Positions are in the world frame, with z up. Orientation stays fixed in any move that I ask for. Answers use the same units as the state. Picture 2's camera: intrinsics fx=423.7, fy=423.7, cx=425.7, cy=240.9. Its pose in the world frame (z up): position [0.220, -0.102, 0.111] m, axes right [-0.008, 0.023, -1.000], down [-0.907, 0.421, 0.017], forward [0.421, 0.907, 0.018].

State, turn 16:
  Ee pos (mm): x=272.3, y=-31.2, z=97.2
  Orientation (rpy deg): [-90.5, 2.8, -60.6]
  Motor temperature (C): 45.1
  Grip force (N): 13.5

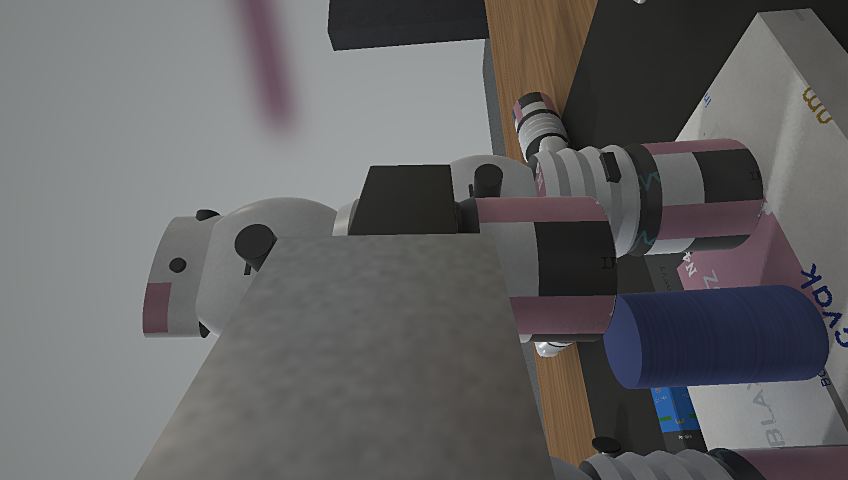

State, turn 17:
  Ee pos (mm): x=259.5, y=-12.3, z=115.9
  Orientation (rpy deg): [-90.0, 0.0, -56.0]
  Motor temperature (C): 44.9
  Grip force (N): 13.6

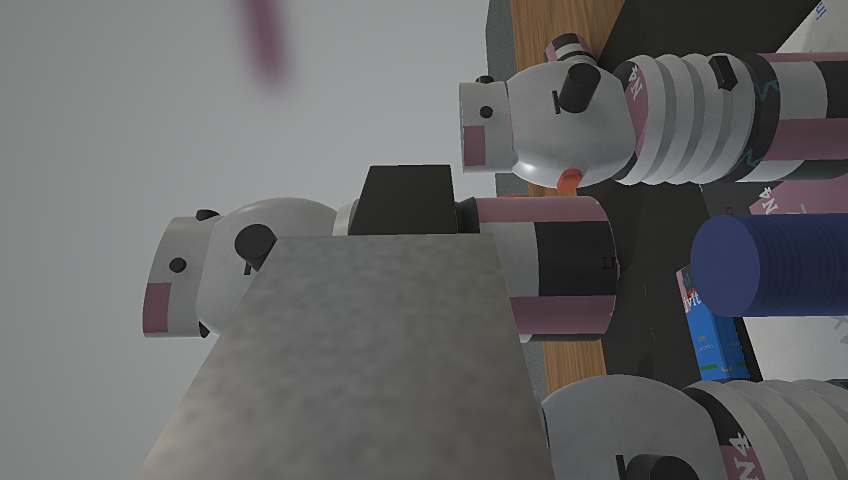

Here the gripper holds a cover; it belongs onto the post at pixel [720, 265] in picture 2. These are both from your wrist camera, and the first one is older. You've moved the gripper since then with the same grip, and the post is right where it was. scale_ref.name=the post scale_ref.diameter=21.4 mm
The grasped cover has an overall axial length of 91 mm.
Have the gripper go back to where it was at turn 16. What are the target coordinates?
x=272.3, y=-31.2, z=97.2
